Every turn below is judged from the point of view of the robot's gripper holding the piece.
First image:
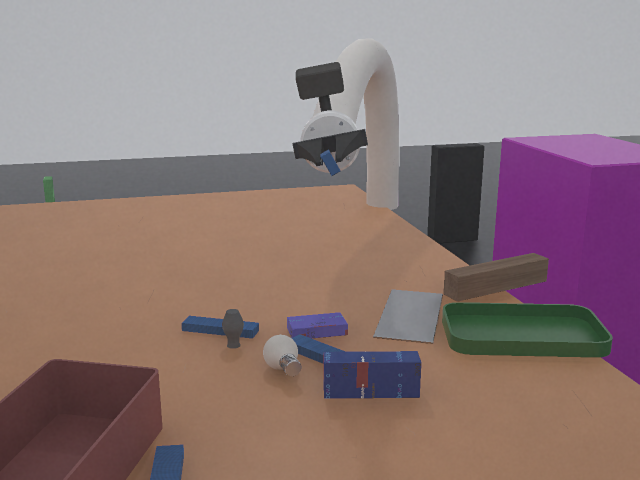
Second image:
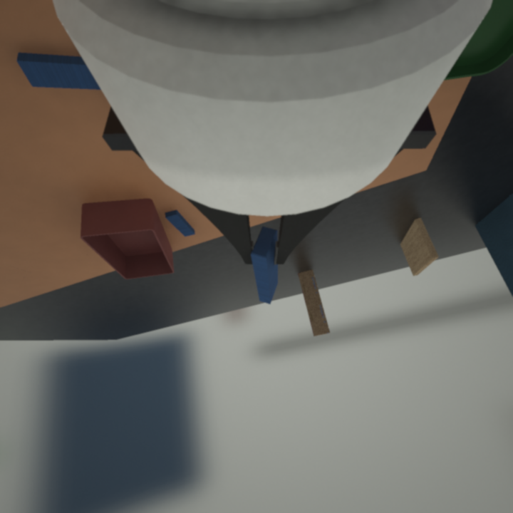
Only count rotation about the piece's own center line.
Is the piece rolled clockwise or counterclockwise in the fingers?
Clockwise
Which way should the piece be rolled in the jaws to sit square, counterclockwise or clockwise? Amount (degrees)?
Counterclockwise, 19 degrees
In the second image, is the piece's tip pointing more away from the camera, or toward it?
Away
